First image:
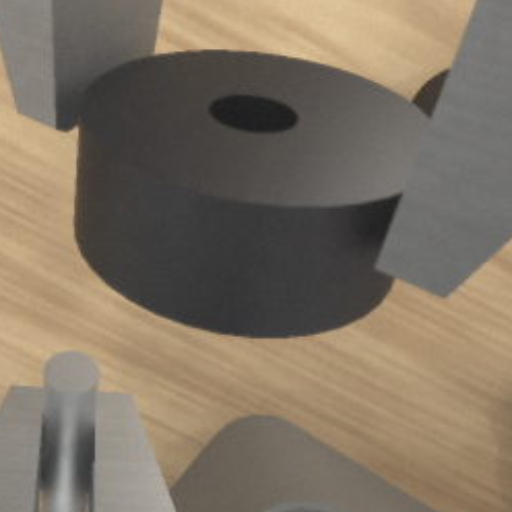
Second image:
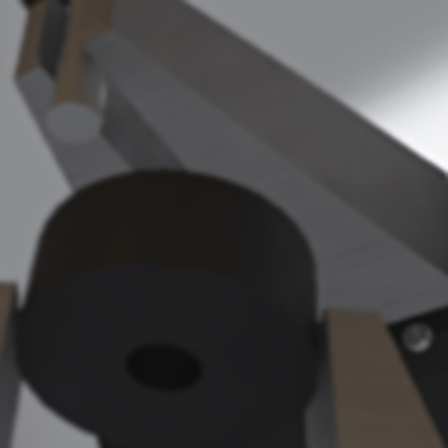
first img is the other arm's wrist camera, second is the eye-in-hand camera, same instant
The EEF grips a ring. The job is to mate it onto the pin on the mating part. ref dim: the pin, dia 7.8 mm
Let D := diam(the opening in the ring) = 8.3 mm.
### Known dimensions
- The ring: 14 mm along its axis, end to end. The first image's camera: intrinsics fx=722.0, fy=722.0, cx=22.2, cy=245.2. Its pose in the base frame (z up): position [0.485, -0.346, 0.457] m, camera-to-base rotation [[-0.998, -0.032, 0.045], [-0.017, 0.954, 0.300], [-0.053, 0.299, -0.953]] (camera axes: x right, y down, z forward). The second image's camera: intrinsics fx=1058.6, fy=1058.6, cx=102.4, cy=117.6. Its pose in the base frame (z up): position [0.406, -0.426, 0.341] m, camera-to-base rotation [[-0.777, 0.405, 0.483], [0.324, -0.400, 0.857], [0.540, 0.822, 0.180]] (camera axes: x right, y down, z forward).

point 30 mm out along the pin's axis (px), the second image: [43, 291]

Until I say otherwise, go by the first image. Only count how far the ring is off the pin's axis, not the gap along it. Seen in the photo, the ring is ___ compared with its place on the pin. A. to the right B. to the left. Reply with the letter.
A
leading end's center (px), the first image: [227, 234]
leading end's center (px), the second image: [174, 270]
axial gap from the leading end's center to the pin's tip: 29.4 mm
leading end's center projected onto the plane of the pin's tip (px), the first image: [188, 409]

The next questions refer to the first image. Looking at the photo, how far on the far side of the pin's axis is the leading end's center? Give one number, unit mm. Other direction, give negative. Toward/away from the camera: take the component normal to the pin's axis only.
-3.1
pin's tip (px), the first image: [71, 371]
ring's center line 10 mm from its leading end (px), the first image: [245, 150]

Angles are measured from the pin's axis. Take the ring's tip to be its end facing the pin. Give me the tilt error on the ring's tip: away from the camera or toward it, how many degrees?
Toward the camera, 3°

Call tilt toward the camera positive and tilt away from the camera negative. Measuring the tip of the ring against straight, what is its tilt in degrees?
+3°
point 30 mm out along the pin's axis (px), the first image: [81, 194]
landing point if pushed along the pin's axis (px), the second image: [185, 103]
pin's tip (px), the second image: [73, 123]
